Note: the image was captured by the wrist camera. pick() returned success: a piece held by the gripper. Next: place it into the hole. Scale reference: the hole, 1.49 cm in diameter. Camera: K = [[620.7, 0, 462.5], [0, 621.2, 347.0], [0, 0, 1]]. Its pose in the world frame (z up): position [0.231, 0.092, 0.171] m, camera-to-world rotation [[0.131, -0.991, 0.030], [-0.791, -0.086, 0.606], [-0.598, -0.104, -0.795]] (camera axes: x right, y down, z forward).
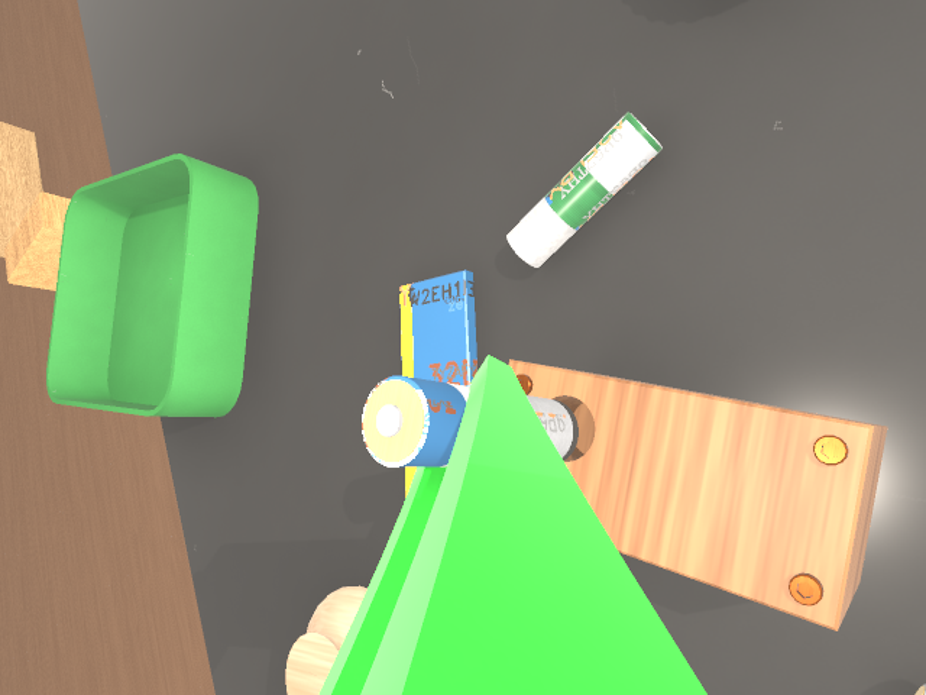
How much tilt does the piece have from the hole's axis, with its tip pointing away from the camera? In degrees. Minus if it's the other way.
-0.3

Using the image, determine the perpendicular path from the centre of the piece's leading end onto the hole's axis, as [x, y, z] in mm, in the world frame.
[0.9, -0.6, 0.0]

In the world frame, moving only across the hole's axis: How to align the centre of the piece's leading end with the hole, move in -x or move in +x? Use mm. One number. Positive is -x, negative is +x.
-0.9

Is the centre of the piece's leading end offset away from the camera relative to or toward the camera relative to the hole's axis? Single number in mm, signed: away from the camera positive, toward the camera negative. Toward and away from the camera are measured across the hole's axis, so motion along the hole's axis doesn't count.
0.7

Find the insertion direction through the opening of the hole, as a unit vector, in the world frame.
[0.00, 0.00, -1.00]

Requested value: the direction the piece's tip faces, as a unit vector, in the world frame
[-0.04, -0.01, -1.00]
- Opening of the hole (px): (564, 428)
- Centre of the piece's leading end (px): (549, 431)
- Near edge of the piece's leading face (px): (579, 431)
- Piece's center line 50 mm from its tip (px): (392, 420)
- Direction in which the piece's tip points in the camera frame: [0.60, 0.14, 0.79]
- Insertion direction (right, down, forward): [0.60, 0.10, 0.79]
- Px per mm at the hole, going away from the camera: 4.0
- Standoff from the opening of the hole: 5.5 mm
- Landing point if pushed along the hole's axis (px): (561, 431)
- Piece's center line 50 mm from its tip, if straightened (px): (393, 433)
